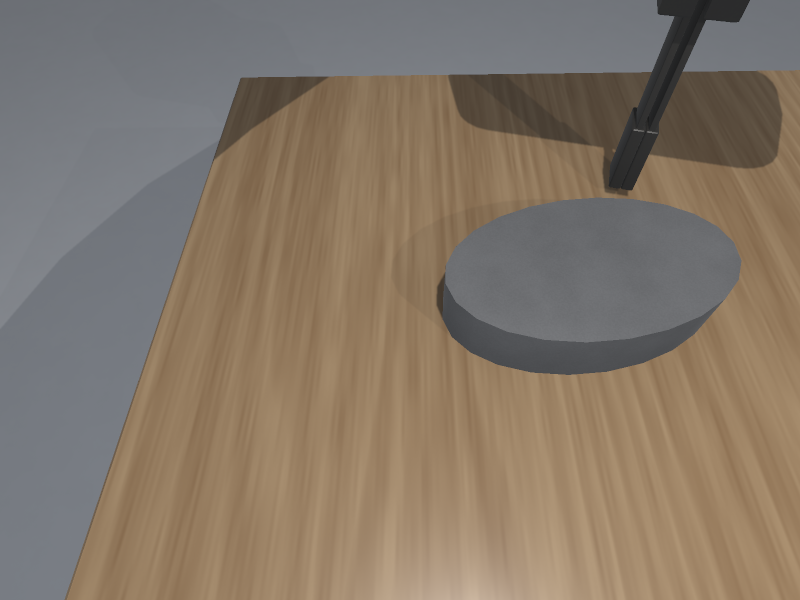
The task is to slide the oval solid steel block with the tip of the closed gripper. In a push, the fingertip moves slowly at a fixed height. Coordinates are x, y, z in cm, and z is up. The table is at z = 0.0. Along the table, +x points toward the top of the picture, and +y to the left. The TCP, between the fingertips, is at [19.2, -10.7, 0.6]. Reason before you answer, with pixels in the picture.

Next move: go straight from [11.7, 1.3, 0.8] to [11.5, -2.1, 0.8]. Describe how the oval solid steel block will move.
Center of mass: [583, 282]
Path: [411, 284] to [482, 286]
The line of the push goes through the center of mass.
That leaves almost no lever to turn it.
Answer: It slides along with almost no turn.
